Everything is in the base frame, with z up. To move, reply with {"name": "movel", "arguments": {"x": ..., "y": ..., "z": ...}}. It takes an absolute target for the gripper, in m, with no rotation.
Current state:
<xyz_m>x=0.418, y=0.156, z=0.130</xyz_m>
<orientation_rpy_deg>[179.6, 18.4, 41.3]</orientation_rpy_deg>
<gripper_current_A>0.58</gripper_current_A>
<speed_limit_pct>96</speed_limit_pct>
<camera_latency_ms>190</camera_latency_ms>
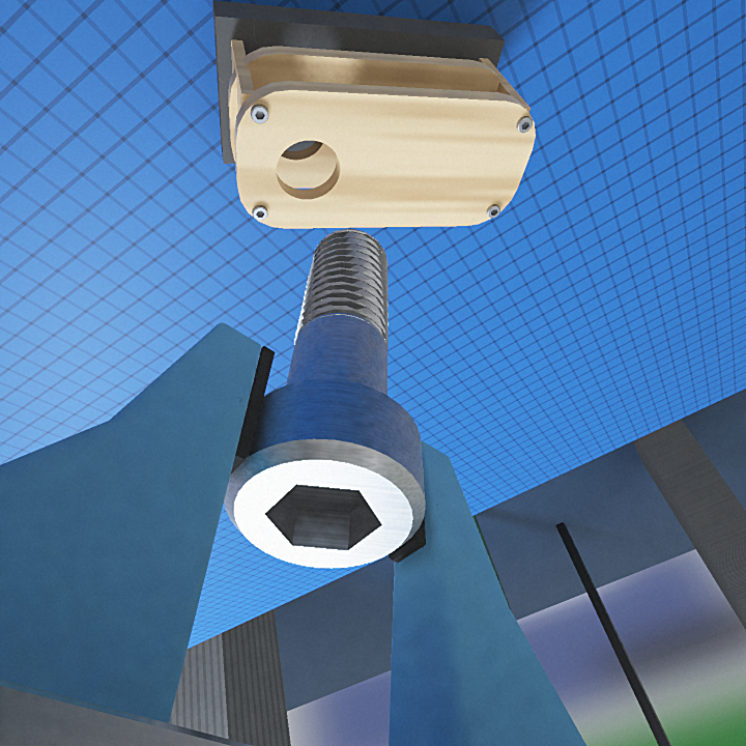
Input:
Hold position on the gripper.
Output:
{"name": "movel", "arguments": {"x": 0.418, "y": 0.156, "z": 0.130}}

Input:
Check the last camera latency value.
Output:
190 ms
